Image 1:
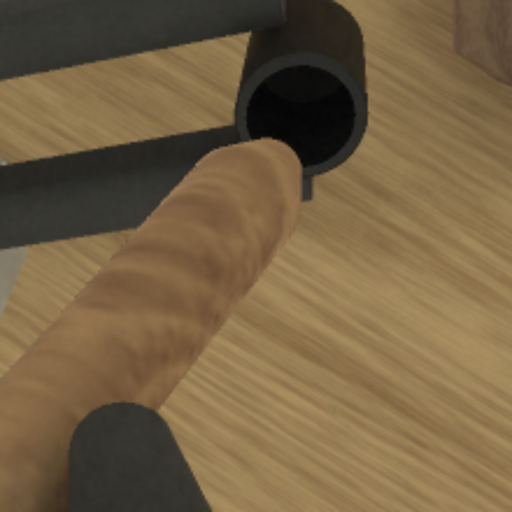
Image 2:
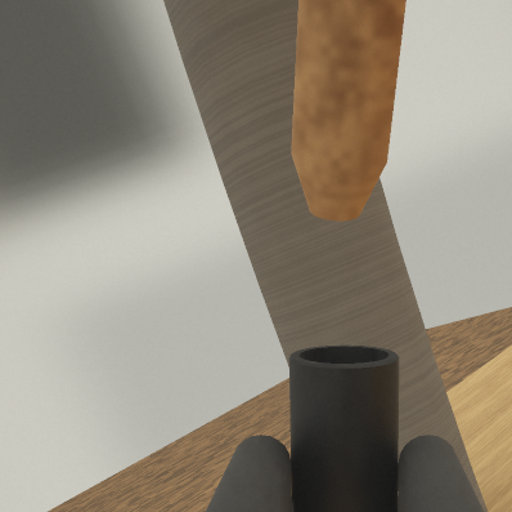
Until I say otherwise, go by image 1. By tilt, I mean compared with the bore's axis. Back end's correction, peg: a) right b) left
a
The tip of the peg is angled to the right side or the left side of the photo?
It is angled to the right side.
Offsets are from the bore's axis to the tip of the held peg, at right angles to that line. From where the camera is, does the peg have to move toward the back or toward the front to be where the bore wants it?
back
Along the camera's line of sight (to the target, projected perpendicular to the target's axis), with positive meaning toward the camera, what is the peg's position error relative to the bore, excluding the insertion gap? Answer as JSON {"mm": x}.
{"mm": 0.6}
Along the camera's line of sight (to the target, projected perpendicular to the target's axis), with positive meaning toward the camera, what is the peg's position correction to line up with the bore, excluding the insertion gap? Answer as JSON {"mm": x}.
{"mm": -0.6}
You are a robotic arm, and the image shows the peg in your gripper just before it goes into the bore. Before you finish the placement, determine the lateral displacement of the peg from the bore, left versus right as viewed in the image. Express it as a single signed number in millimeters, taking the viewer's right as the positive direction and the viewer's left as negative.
-3.1 mm
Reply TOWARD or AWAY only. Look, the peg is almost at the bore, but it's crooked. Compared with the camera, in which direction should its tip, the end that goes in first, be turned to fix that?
AWAY
